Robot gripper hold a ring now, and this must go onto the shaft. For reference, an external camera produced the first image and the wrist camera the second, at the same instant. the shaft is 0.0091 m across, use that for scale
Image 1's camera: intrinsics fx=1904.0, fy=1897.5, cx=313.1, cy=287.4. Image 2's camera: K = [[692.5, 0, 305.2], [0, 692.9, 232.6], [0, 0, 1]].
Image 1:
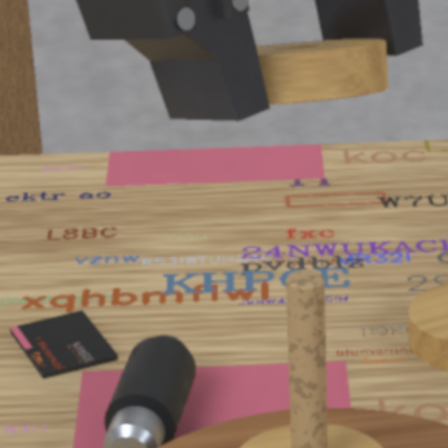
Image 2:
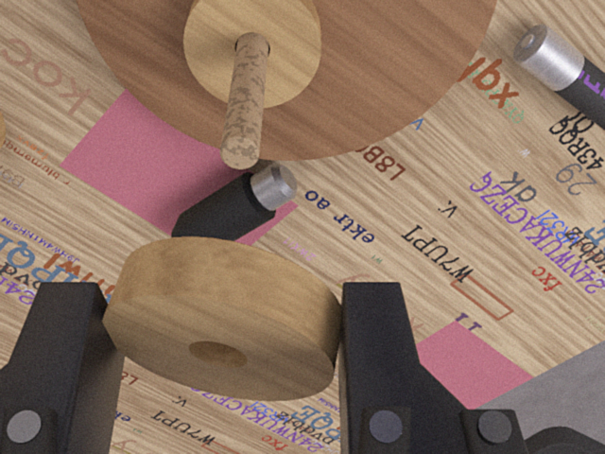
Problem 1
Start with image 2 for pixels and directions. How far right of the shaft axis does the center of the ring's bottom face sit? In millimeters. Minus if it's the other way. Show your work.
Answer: Leading end at [233, 300], shaft at [239, 154]
Gap along the axis ≈ 48.0 mm
Pushed straight on, it lands at [249, 146]
Its miss has a component of 9.2 px right
Scale that way ≈ 4.35 px/mm
Offset = 9.2 / 4.35 = 2.1 mm
=> 2.1
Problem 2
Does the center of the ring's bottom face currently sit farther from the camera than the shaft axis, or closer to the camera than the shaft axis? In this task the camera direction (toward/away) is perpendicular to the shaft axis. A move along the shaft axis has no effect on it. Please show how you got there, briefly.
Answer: Image 2: leading end at [233, 300], shaft at [239, 154]
Image 1: leading end at [299, 95], shaft at [305, 277]
Let g be the gap along the axis, d the offset away from image 2's camera, and s the offset to the right in image 2
s ≈ 2.1 mm
In image 2 it looks 25.6 mm out along the axis: 0.58 g + 0.82 d - 0.01 s = 25.6
In image 1 it looks 40.8 mm out along the axis: 0.88 g + 0.38 d - 0.28 s = 40.8
Solving: g = 48.3 mm, d = -2.9 mm
=> closer
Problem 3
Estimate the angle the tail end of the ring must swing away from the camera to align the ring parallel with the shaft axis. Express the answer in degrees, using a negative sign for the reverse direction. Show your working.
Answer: If it were straight, the ring would be seen about 47° from end-on
It's seen about 64° from end-on
Its tail end leans 64 - 47 = 17° farther from the camera, so its leading end points closer to the camera
=> -17
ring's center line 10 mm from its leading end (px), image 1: [296, 50]
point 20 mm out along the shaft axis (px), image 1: [303, 201]
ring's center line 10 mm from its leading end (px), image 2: [218, 351]
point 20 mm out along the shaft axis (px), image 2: [232, 209]
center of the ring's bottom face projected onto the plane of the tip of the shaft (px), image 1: [304, 284]
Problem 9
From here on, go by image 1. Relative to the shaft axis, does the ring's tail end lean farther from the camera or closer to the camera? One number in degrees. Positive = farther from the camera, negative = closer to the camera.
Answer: 18
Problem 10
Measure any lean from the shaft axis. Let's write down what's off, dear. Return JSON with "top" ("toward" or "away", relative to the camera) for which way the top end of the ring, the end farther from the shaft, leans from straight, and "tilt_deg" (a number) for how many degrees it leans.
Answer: {"top": "away", "tilt_deg": 18}
